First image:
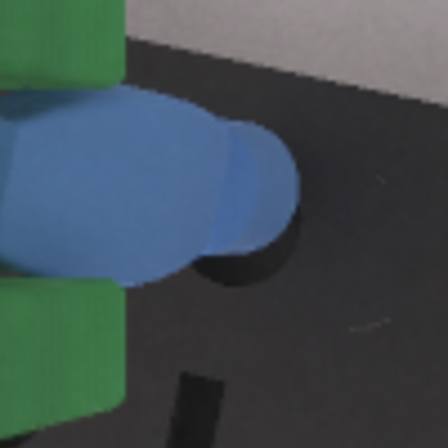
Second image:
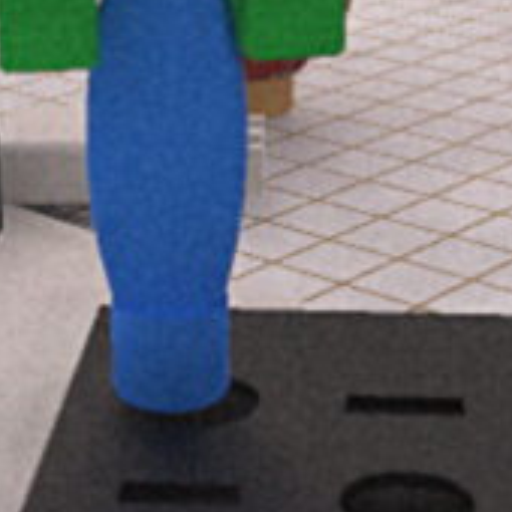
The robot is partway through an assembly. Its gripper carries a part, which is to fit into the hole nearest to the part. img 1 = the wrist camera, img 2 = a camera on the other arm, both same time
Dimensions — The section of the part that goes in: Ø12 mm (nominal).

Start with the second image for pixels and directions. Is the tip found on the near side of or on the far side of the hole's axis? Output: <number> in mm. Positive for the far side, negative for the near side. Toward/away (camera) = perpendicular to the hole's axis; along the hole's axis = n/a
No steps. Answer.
0.4
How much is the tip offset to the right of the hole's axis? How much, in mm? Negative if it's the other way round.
-3.0
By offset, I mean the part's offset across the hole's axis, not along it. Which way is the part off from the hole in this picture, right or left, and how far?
Left, 3.0 mm
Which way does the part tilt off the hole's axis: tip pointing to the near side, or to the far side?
far side
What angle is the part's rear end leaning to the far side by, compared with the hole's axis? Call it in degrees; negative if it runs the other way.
-2
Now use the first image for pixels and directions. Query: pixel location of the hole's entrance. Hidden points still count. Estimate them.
(236, 219)
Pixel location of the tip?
(239, 187)
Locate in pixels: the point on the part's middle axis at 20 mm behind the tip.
(144, 185)
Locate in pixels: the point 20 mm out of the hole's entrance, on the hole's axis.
(152, 220)
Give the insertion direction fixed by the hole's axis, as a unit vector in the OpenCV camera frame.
[0.23, 0.00, 0.97]
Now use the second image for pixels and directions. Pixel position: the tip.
(171, 386)
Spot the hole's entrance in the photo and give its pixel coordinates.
(200, 399)
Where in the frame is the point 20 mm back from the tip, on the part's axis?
(168, 207)
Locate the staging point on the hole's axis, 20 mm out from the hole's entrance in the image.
(197, 218)
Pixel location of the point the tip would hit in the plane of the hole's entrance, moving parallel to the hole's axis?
(171, 398)
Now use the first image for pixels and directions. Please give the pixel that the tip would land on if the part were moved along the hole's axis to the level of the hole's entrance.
(244, 187)
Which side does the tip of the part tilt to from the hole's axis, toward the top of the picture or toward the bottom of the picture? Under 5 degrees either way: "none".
none
